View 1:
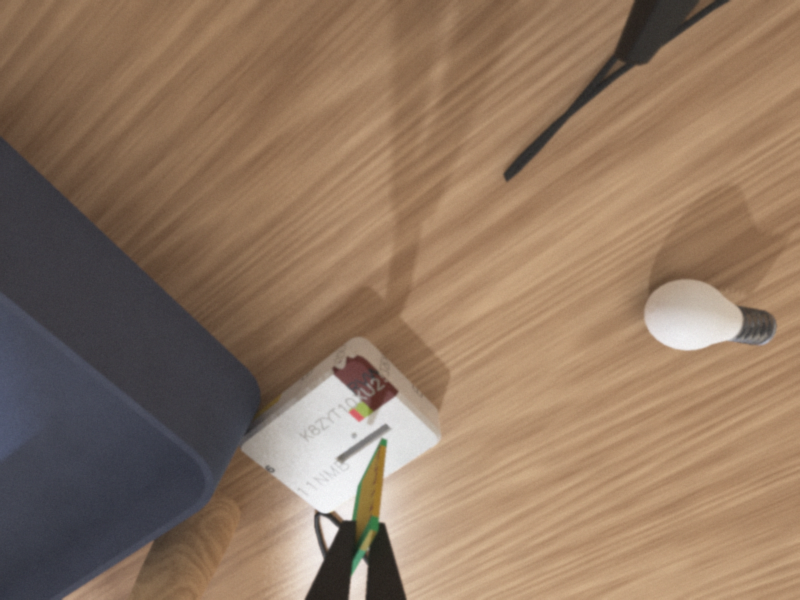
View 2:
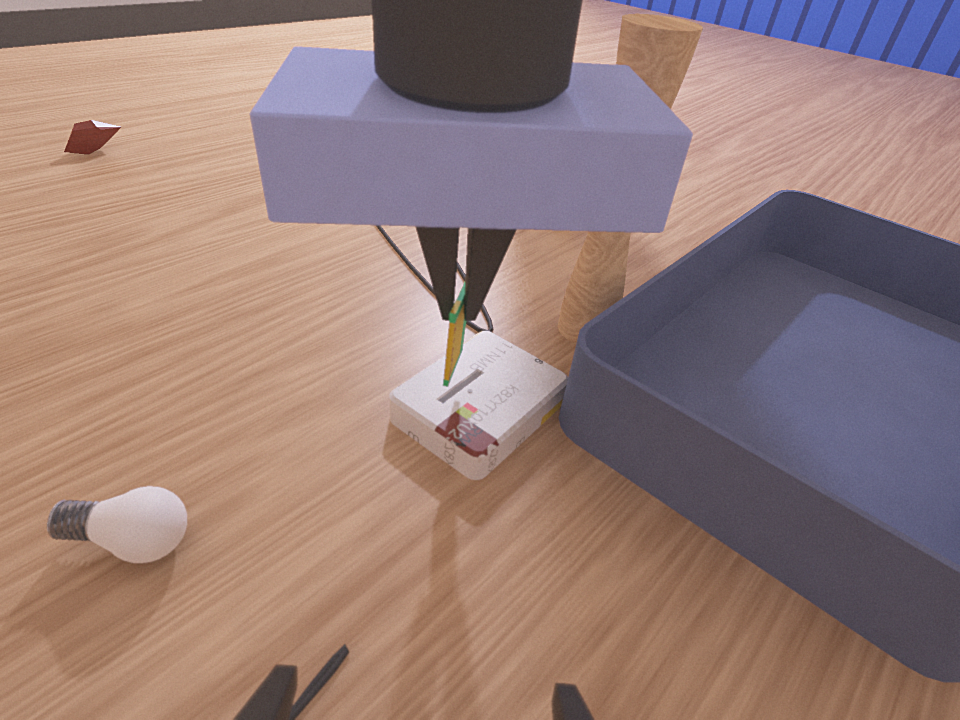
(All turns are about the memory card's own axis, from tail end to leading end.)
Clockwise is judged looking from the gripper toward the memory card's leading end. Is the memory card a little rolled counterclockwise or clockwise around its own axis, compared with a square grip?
Clockwise

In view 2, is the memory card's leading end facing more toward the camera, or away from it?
Away
